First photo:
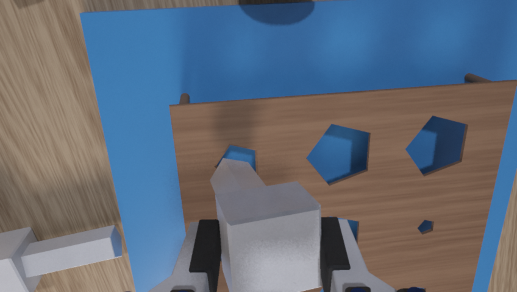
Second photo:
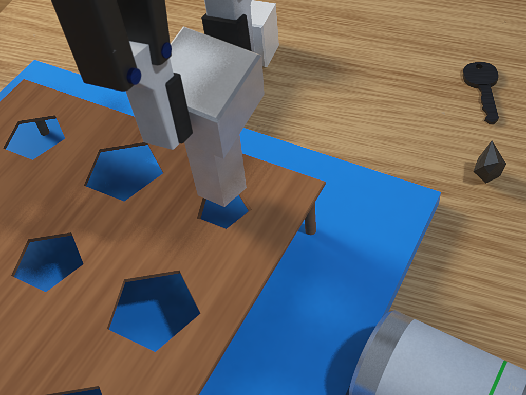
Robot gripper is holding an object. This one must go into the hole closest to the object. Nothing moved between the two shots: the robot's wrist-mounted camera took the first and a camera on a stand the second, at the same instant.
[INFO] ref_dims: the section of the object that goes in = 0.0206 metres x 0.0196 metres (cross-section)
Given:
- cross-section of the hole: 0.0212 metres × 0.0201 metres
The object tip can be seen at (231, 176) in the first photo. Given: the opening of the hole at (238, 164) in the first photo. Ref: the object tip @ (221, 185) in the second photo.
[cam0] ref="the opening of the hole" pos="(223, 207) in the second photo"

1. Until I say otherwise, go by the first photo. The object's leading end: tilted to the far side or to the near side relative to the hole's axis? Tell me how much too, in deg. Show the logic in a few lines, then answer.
Leading end at (231, 176)
50 mm back along its center line: (257, 222)
If it were straight, that would be at (240, 238)
The difference has a component of 11.1 px to the near side
At about 2.22 px/mm, that's 11.1 / 2.22 = 5.0 mm
Its back end leans asin(5.0 / 50) = 6° that way, so its leading end points to the far side
=> far side, 6°
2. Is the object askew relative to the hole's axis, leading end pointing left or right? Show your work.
Leading end at (231, 176)
50 mm back along its center line: (257, 222)
If it were straight, that would be at (240, 238)
The difference has a component of 20.1 px right
At about 2.67 px/mm, that's 20.1 / 2.67 = 7.5 mm
Its back end leans asin(7.5 / 50) = 9° that way, so its leading end points left
=> left
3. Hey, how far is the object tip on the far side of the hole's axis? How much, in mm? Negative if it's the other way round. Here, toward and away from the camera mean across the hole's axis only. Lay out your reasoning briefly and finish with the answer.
The first photo: leading end at (231, 176), hole at (238, 164)
The second photo: leading end at (221, 185), hole at (223, 207)
Let g be the gap along the axis, d the offset away from the first photo's camera, and s the offset to the right in the first photo
s ≈ -4.4 mm
In the first photo it looks 5.4 mm out along the axis: 0.44 g + 0.9 d + 0.02 s = 5.4
In the second photo it looks 9.1 mm out along the axis: 0.63 g + 0.43 d - 0.64 s = 9.1
Solving: g = 8.7 mm, d = 1.8 mm
=> 1.8
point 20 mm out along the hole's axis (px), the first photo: (241, 182)
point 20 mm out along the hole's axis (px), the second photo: (217, 176)
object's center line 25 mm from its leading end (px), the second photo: (215, 153)
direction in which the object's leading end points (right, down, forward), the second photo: [0.04, 0.49, 0.87]
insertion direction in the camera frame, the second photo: [0.08, 0.63, 0.77]
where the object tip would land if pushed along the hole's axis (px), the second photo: (223, 198)
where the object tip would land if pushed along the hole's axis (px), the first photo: (230, 168)
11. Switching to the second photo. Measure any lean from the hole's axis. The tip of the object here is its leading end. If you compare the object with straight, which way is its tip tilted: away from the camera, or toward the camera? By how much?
Away from the camera, 10 degrees
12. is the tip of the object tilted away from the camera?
yes
